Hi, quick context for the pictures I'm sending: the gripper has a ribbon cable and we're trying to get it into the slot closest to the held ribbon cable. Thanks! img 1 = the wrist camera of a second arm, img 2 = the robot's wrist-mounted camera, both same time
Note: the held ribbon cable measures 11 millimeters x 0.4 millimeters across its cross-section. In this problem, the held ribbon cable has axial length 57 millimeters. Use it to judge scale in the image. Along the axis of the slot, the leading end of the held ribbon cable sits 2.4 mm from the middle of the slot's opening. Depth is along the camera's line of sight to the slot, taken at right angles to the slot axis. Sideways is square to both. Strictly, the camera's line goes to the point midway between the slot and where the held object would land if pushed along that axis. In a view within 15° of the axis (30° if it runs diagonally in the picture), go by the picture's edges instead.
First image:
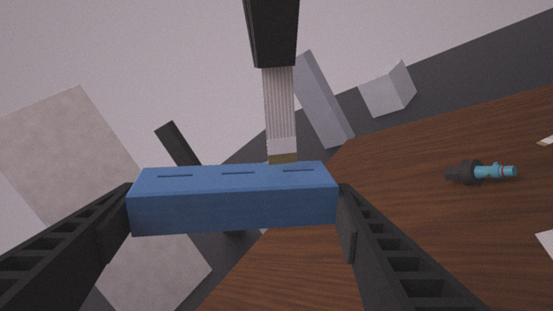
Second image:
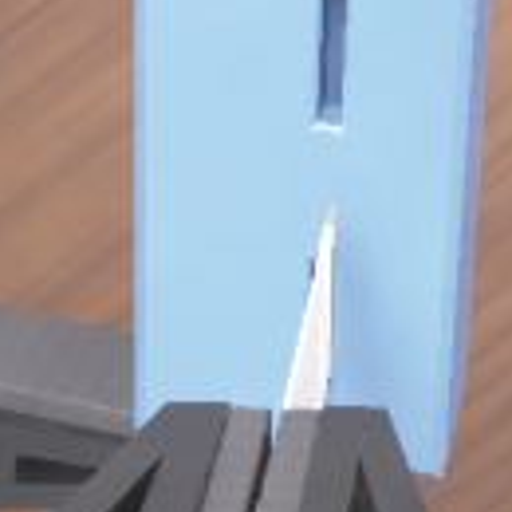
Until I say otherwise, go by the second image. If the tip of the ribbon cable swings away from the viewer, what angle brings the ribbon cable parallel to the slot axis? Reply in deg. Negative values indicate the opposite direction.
-5
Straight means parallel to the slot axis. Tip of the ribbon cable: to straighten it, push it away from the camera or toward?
Toward
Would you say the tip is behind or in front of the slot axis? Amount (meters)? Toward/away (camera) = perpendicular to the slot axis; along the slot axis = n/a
In front, 0.006 m
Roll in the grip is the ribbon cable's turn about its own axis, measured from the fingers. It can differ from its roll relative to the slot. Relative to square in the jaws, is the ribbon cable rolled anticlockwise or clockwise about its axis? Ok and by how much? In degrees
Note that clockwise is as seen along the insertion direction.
Clockwise, 1 degree
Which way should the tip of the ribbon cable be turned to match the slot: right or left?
Right
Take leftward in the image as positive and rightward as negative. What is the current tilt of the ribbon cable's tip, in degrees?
3°
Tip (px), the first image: (282, 163)
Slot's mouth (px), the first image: (299, 169)
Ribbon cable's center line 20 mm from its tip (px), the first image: (279, 111)
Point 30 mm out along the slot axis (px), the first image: (301, 91)
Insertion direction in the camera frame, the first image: [-0.01, 0.94, 0.35]
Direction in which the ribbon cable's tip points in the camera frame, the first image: [0.06, 0.95, 0.29]
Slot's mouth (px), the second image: (320, 337)
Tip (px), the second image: (332, 278)
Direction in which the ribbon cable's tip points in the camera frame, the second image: [0.00, -0.38, 0.92]
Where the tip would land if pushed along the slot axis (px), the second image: (337, 263)
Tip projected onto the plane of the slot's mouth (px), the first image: (282, 169)
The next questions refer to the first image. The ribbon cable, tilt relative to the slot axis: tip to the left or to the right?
Right
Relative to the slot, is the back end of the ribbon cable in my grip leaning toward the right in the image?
No
